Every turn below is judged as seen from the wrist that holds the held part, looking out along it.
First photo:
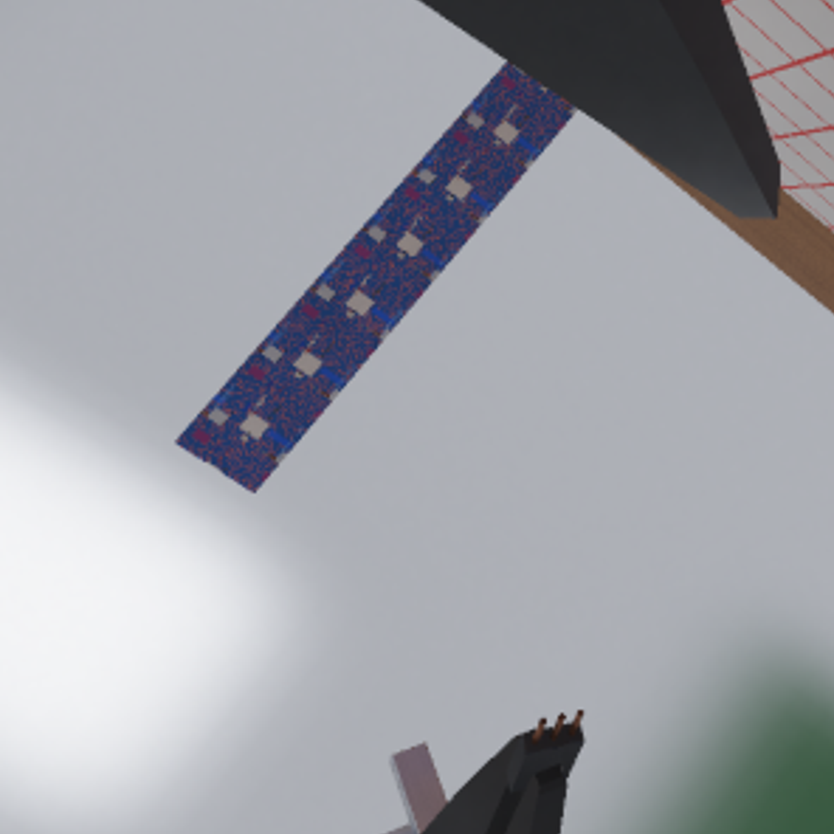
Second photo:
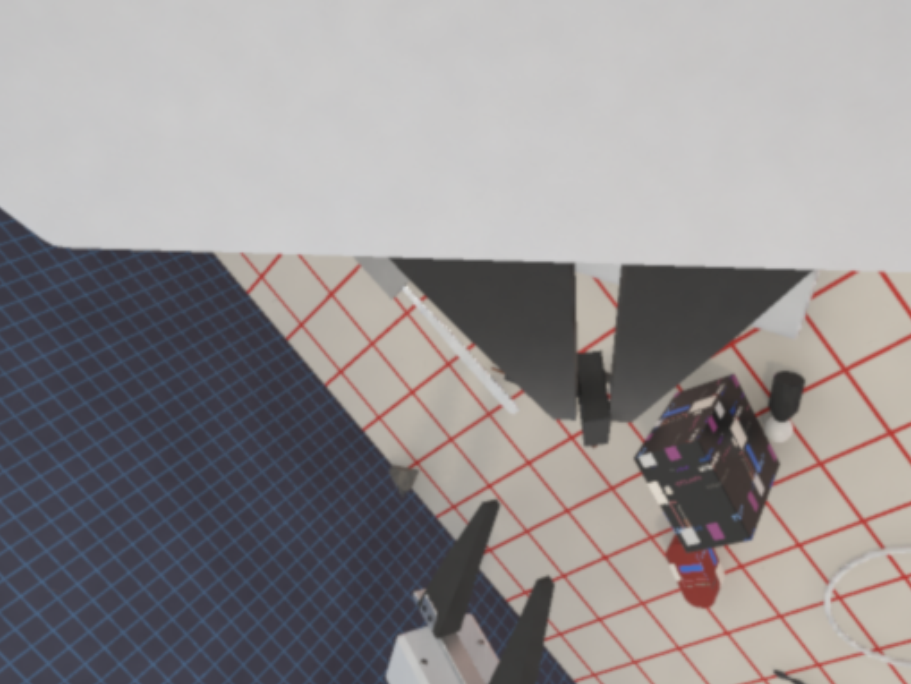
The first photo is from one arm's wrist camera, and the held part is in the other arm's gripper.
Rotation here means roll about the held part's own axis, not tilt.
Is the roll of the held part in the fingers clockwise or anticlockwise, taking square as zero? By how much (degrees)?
9.4° anticlockwise
